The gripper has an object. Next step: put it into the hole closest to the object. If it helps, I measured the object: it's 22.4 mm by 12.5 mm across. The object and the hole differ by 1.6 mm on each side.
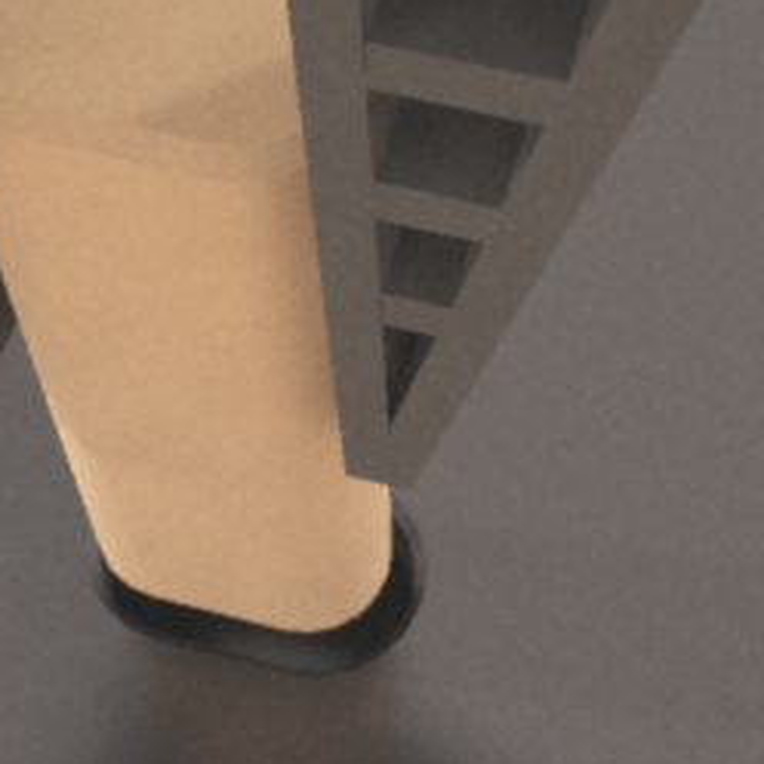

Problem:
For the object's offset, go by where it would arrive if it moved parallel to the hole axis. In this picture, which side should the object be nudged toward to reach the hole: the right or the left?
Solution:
It should be nudged toward the right.
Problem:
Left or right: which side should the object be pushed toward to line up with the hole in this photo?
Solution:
right
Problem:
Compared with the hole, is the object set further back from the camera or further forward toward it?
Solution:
Further forward
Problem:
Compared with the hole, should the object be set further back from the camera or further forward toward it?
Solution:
Further back
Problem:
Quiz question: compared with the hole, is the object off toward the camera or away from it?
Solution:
Toward it
